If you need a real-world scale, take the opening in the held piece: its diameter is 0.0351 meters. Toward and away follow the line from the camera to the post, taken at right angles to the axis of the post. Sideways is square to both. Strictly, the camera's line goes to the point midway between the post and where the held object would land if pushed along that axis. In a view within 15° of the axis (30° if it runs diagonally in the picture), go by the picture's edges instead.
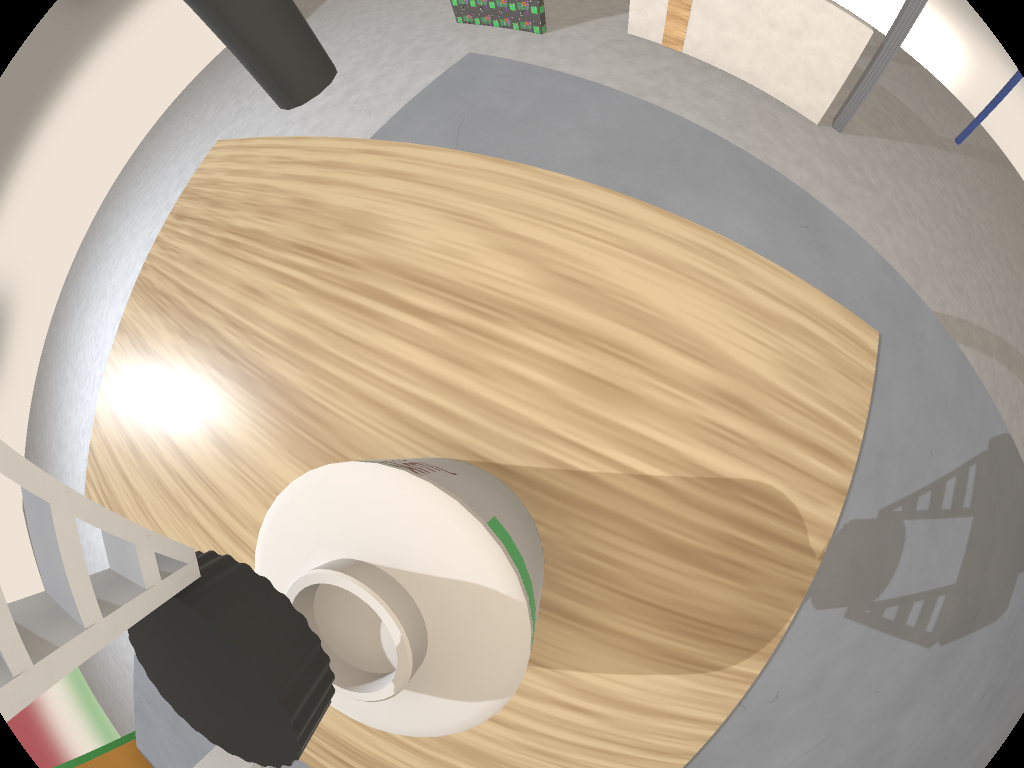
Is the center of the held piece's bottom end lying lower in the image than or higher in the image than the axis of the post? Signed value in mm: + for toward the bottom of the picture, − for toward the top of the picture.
-10.1
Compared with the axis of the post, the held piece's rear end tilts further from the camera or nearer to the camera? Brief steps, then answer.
Leading end at (245, 643)
10 mm back along its center line: (216, 670)
If it were straight, that would be at (209, 661)
The difference has a component of 0.6 px nearer to the camera
At about 2.22 px/mm, that's 0.6 / 2.22 = 0.3 mm
Its rear end leans asin(0.3 / 10) = 2° that way, so its leading end points further from the camera
So: Nearer
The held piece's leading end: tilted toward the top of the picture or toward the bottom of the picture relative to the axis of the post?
Up
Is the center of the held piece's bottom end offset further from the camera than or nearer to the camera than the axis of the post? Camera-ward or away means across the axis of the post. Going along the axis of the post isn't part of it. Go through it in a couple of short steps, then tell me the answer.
Leading end at (245, 643), post at (339, 641)
Gap along the axis ≈ 18.7 mm
Pushed straight on, it lands at (299, 613)
Its miss has a component of 15.5 px further from the camera
Scale that way ≈ 2.82 px/mm
Offset = 15.5 / 2.82 = 5.5 mm
So: Further
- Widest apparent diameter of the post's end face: 150 px
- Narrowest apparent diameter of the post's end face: 98 px
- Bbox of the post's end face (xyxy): [283, 572, 408, 700]
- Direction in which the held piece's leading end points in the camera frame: [-0.01, 0.01, 1.00]
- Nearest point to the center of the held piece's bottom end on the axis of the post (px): (289, 679)
